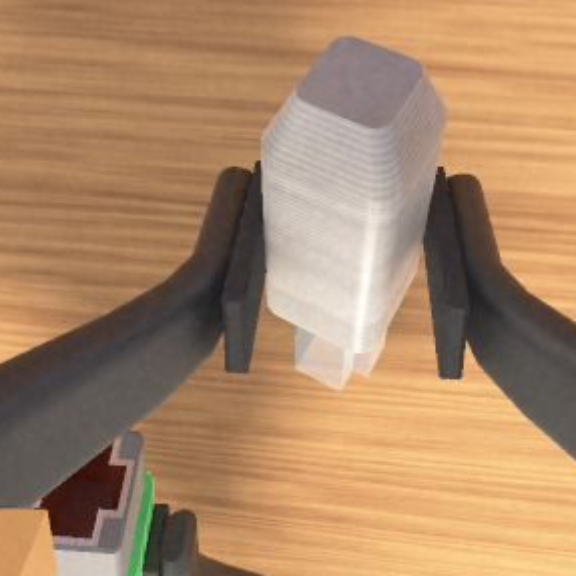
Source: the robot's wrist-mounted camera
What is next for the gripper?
Swing the held plug's tail end 7° to the right, pivoting on its tip. Roll it 25° anticlockwise, as seen from its tail end. Shift the held plug 30.8 mm to the left and 16.2 mm toward the viewer. Then guide it straight in.
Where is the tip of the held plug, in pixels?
(338, 344)
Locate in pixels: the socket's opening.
(75, 484)
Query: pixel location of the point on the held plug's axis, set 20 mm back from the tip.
(345, 259)
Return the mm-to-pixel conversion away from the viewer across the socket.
8.7
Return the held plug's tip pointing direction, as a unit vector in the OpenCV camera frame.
[-0.06, 0.70, 0.71]
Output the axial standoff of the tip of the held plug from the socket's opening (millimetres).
9.2 mm
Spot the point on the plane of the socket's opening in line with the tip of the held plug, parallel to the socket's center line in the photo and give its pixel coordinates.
(328, 377)
